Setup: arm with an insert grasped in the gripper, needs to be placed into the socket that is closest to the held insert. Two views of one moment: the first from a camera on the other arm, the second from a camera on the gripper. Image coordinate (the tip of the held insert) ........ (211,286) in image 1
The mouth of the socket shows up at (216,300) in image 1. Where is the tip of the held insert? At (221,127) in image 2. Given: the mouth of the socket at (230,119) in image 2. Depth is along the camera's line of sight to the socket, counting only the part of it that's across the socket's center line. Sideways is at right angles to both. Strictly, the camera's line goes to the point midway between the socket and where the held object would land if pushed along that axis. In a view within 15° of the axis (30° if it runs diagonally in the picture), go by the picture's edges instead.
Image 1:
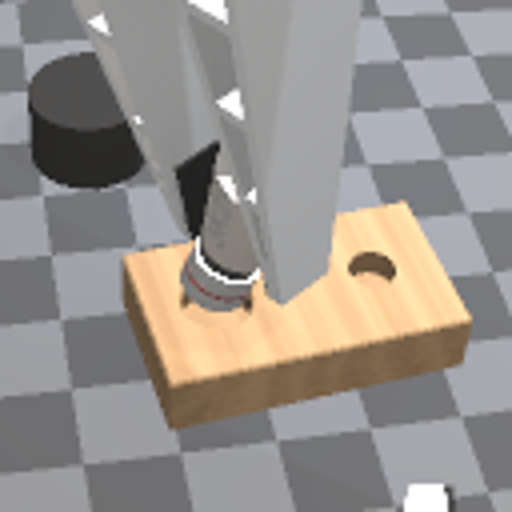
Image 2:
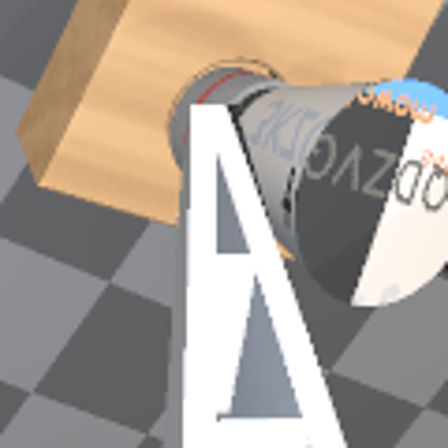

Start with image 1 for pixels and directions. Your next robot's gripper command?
Swing the insert's tail end 18 deg to the left, pivoting on its tip. Move the insert 1.0 mm to the right and 1.6 mm toward the viewer. Then push it straight in.
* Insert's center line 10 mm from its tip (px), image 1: (230,252)
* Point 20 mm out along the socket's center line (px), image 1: (220,225)
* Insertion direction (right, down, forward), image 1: [-0.07, 0.69, 0.73]
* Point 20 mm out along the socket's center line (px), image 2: (294,211)
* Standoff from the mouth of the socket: 2.2 mm
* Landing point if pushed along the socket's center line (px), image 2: (215,118)
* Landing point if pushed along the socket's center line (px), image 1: (211,294)
